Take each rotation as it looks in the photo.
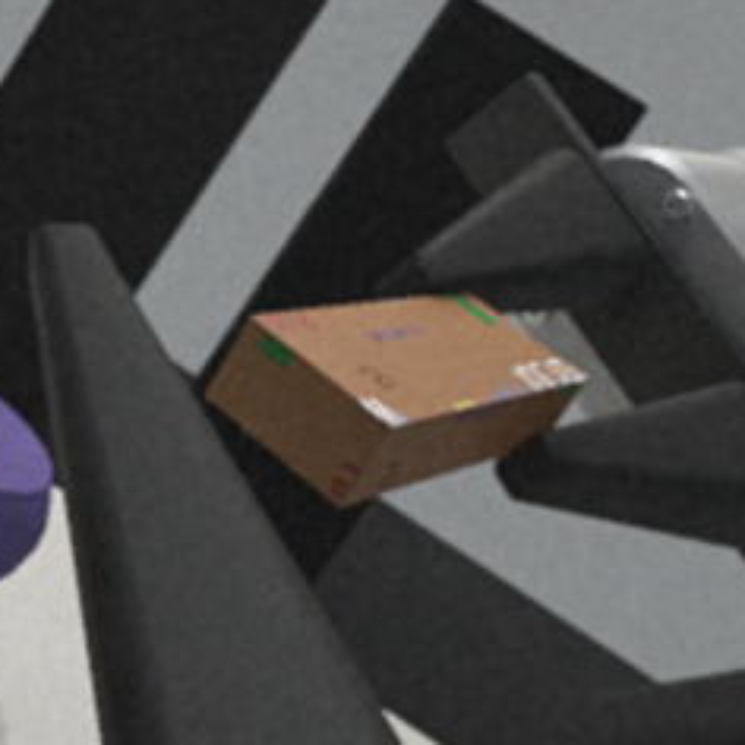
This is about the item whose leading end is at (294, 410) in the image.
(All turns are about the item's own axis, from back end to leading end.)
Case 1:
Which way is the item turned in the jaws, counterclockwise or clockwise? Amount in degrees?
20 deg counterclockwise
